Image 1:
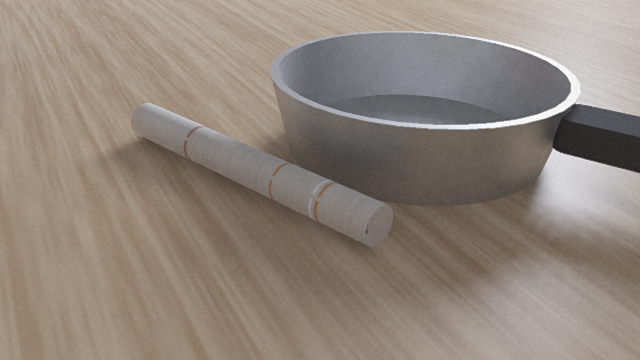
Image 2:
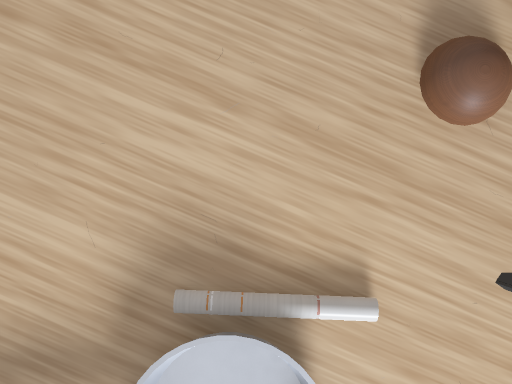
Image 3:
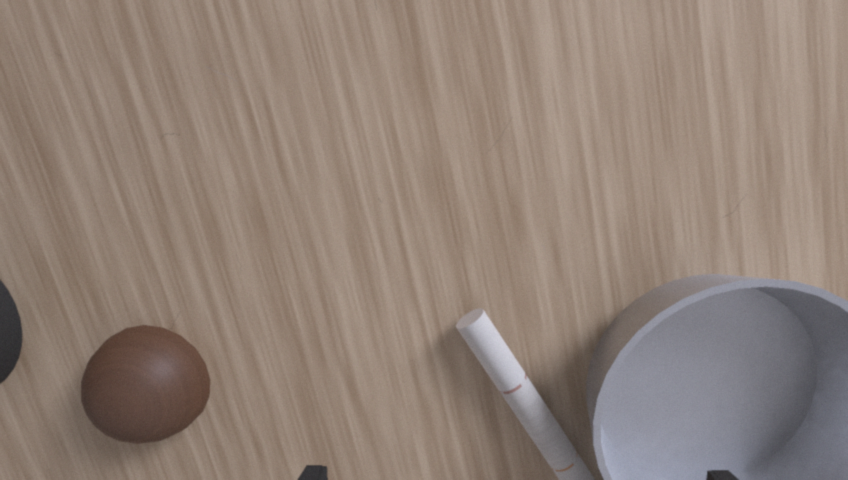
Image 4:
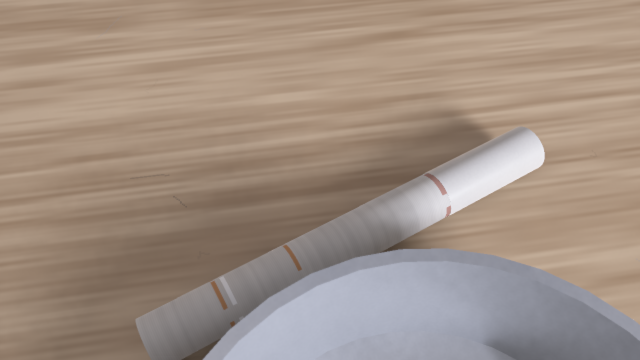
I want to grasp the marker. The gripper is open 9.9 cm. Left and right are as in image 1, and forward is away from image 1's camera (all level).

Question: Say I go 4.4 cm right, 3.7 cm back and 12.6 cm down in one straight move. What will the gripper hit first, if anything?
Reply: The pan
